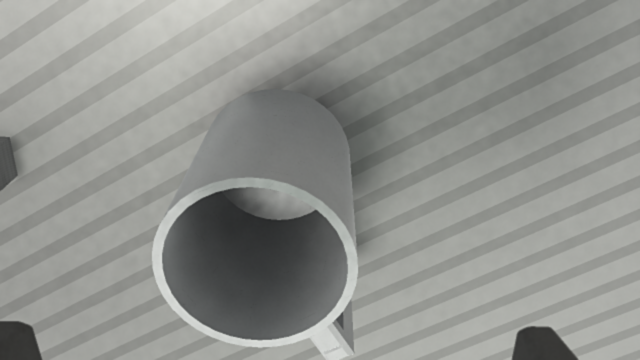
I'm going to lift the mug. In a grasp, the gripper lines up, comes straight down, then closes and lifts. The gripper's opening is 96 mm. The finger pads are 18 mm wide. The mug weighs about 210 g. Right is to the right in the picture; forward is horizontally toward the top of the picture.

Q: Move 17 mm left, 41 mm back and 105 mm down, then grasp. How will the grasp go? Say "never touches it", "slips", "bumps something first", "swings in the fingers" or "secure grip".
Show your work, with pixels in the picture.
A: Open fingertips: (139, 237) and (378, 239)
Their height above the table: 65 mm
Way in: clear.
The fingers overlap it by 28 mm from their tips.
Width at the pads: 72 mm
Once gripped, the pads press on it head-on.
Weight: about 210 g
Center of mass: (277, 209), 4 mm horizontally from the middle of where it's gripped
The pads can hold that.
Answer: secure grip
